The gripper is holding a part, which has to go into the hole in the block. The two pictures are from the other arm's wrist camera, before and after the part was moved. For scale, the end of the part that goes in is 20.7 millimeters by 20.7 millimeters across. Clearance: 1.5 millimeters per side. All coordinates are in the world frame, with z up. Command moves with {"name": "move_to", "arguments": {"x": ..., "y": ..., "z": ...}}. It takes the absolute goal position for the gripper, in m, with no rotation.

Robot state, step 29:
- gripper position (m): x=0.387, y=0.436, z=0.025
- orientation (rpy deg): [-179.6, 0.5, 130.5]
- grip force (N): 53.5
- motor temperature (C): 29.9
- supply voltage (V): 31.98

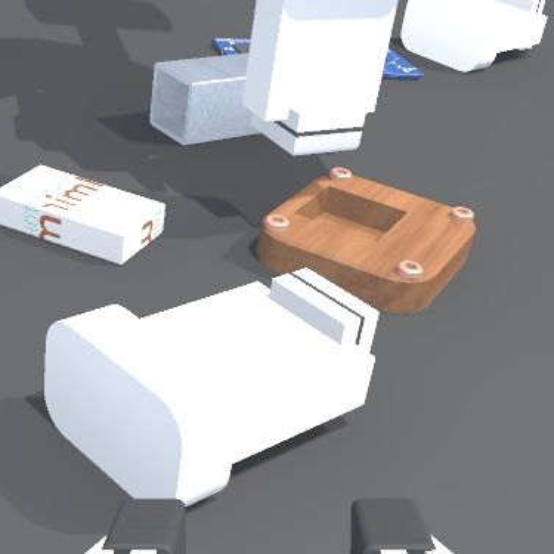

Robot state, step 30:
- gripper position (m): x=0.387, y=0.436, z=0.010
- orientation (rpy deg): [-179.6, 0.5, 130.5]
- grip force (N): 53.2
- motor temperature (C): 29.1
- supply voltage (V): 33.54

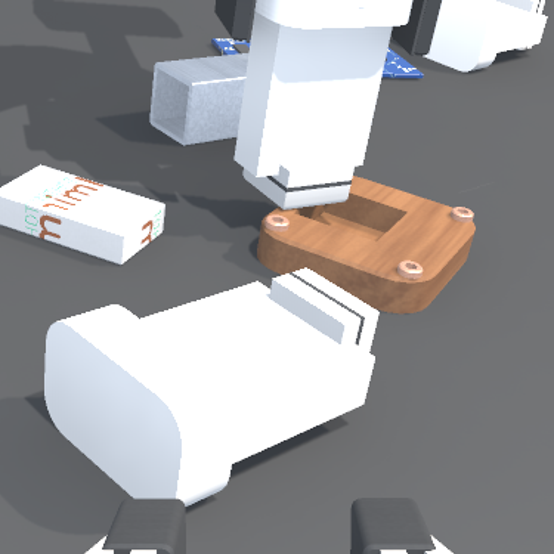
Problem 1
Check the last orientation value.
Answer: [-179.6, 0.5, 130.5]
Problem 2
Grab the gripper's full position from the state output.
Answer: x=0.387, y=0.436, z=0.010
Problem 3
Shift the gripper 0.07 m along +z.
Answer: {"name": "move_to", "arguments": {"x": 0.387, "y": 0.436, "z": 0.080}}
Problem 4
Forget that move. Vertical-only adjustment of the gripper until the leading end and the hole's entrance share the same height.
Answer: {"name": "move_to", "arguments": {"x": 0.387, "y": 0.436, "z": 0.009}}
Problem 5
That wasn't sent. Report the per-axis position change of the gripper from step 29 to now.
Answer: x=0.000, y=0.000, z=-0.015
